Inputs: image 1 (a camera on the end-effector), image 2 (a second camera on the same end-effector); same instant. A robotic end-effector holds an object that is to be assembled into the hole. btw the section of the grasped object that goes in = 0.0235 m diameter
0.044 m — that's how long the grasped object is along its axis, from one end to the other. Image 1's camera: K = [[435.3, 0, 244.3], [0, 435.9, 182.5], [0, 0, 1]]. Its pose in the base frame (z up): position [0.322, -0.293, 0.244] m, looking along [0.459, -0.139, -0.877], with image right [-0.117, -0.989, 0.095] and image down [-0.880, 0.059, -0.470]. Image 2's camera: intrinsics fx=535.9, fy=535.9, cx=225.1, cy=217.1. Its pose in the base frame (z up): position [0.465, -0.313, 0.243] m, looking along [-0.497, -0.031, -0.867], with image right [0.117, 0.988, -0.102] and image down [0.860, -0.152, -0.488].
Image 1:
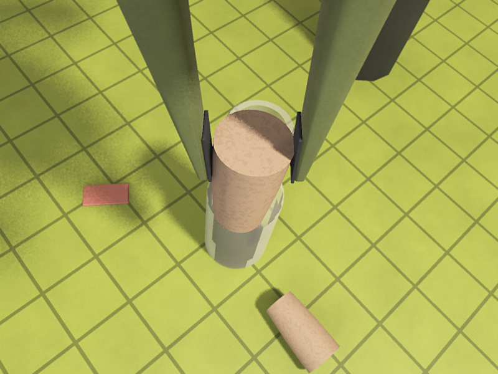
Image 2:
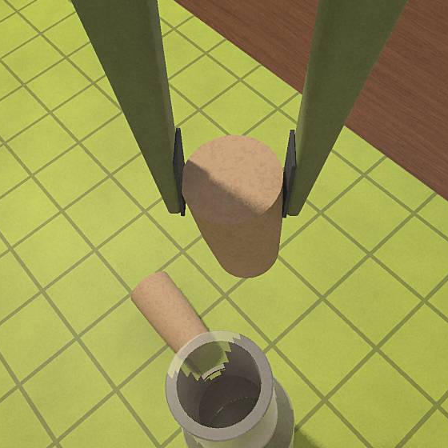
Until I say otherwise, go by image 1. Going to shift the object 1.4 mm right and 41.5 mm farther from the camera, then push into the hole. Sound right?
No. Tilt the object's back end 3° closer to the camera, pivoting on its tip. Then make that move, and slide it straight in.

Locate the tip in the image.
[239, 209]

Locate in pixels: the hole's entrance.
[259, 127]

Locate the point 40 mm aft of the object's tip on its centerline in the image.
[252, 148]

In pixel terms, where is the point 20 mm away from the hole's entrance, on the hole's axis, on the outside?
[266, 97]

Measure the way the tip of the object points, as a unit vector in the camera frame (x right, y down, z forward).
[-0.12, 0.52, 0.85]

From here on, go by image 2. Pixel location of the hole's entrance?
[218, 382]

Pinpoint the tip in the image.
[247, 248]

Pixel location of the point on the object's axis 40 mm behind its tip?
[232, 185]

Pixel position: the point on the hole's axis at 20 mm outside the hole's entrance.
[209, 365]

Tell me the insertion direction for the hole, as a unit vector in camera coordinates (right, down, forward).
[0.10, 0.49, 0.87]

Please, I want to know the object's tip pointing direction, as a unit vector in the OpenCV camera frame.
[0.12, 0.44, 0.89]

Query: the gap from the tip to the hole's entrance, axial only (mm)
2.3 mm

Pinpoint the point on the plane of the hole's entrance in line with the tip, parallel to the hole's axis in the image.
[247, 251]

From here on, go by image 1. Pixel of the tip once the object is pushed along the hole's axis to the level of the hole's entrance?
[238, 211]

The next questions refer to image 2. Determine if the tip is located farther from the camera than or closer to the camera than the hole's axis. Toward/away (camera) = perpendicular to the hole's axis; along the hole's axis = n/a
Farther

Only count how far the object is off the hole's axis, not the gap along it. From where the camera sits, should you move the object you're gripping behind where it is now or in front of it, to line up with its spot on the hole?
In front

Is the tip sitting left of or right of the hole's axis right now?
Right
